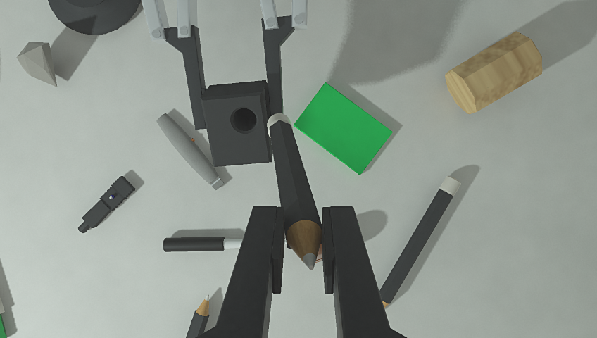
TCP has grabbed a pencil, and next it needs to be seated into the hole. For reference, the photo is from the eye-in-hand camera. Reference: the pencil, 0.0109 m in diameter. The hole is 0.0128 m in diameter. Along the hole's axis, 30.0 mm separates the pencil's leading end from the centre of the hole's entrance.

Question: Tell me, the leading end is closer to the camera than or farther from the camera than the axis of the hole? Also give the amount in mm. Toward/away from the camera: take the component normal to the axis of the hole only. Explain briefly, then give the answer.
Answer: Leading end at (278, 124), hole at (244, 120)
Gap along the axis ≈ 30.0 mm
Pushed straight in, it lands at (282, 104)
Its miss has a component of 25.5 px closer to the camera
Scale that way ≈ 1.8 px/mm
Offset = 25.5 / 1.8 = 14.2 mm
So: closer, 14.2 mm

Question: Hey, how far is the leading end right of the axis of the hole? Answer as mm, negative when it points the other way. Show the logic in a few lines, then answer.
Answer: Leading end at (278, 124), hole at (244, 120)
Gap along the axis ≈ 30.0 mm
Pushed straight in, it lands at (282, 104)
Its miss has a component of 32.1 px right
Scale that way ≈ 1.91 px/mm
Offset = 32.1 / 1.91 = 16.8 mm
So: 16.8

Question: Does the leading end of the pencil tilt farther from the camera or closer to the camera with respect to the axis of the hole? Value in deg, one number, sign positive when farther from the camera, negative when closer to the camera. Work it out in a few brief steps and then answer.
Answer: Leading end at (278, 124)
50 mm back along its center line: (288, 165)
If it were straight, that would be at (271, 171)
The difference has a component of 9.5 px closer to the camera
At about 2.54 px/mm, that's 9.5 / 2.54 = 3.7 mm
Its tail end leans asin(3.7 / 50) = 4° that way, so its leading end points farther from the camera
So: 4

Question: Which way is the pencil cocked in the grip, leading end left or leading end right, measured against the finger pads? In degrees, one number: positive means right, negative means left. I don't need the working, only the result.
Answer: -7

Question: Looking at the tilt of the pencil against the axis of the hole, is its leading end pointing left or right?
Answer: left

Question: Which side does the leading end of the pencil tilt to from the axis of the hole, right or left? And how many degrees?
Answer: left, 6°

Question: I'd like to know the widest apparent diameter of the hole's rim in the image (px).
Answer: 24 px

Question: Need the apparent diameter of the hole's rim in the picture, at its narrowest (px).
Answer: 22 px

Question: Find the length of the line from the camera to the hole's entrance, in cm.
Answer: 23.4 cm
